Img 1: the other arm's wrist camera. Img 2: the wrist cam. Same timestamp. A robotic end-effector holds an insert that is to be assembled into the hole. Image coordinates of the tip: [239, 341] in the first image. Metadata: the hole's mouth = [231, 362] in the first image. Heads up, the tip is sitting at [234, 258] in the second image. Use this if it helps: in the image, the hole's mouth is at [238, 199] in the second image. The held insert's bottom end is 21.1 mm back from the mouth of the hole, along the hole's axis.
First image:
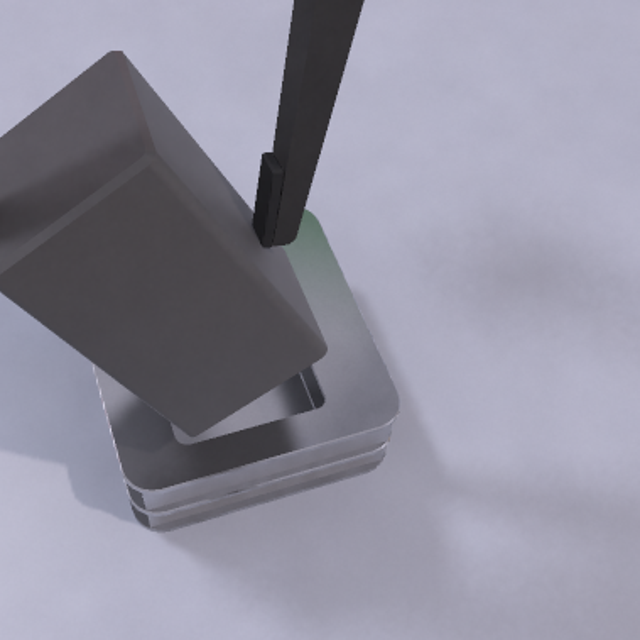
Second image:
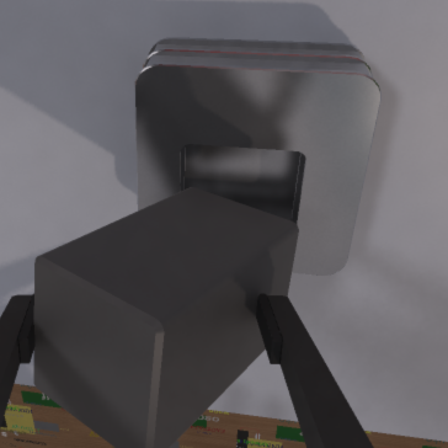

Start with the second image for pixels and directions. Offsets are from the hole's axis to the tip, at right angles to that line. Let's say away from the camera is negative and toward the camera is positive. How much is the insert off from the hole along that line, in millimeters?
-8.0 mm
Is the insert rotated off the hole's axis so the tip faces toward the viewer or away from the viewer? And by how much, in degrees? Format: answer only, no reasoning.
away, 14 deg
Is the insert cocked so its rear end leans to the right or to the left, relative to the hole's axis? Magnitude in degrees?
left, 29 deg
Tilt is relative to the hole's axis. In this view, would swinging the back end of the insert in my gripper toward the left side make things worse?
Yes
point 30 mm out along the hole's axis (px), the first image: [230, 292]
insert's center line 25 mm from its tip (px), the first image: [179, 282]
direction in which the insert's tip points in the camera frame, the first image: [0.50, 0.44, 0.74]
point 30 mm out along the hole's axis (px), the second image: [236, 256]
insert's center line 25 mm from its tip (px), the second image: [189, 289]
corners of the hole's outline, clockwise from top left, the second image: [180, 143], [307, 152], [292, 251], [179, 240]
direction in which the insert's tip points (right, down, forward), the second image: [0.63, -0.21, 0.75]
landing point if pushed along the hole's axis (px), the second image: [236, 218]
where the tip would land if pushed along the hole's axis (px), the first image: [239, 387]
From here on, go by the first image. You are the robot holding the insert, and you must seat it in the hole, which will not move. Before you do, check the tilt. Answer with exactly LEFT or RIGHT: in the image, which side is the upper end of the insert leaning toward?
LEFT
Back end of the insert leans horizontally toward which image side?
Left
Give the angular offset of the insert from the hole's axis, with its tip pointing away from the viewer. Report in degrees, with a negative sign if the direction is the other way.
-3
